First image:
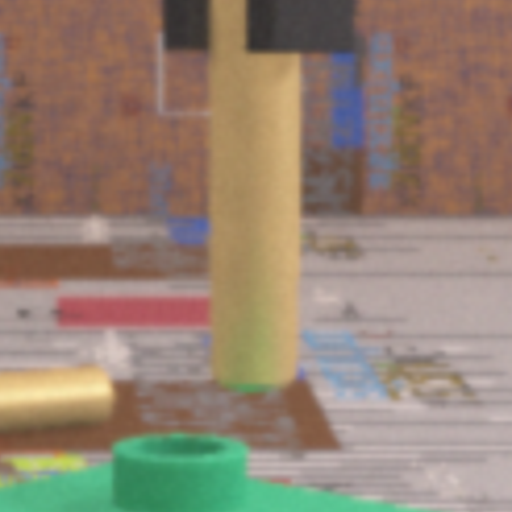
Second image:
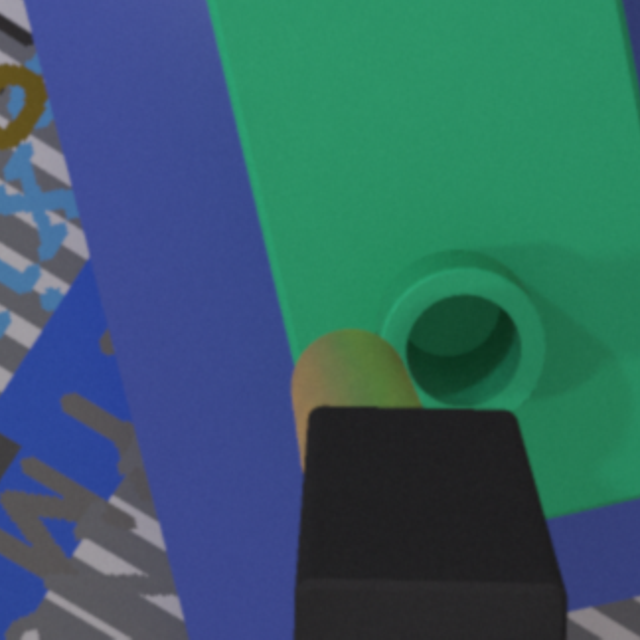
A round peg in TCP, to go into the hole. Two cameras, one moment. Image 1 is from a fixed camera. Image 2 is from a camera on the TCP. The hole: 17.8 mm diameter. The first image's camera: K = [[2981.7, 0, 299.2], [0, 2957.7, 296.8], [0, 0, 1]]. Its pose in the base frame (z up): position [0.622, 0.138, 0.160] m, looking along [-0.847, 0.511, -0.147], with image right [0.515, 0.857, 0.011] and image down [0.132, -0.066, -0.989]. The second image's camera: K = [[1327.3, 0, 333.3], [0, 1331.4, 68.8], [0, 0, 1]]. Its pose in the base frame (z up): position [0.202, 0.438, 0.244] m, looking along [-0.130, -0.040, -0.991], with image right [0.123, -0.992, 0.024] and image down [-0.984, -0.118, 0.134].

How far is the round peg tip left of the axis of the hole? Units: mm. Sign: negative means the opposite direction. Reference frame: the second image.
18
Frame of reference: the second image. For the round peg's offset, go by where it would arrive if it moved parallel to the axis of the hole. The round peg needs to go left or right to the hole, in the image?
Right
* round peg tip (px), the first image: [253, 383]
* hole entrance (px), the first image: [180, 447]
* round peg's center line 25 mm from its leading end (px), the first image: [254, 257]
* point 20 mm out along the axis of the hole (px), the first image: [180, 343]
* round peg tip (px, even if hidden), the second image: [348, 382]
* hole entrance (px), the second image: [463, 350]
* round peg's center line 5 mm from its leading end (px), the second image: [351, 392]
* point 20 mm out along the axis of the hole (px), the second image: [481, 400]
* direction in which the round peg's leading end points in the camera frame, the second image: [-0.08, -0.07, 0.99]
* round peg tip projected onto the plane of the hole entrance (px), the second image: [346, 357]
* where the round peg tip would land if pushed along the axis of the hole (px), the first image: [253, 435]
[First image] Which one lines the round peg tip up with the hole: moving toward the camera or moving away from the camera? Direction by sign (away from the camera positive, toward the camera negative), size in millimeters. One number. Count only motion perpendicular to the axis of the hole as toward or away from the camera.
-11
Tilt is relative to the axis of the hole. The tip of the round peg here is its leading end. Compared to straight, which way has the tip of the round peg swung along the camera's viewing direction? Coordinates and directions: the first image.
Away from the camera
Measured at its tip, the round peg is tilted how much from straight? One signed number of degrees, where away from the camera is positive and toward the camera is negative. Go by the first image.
+5°
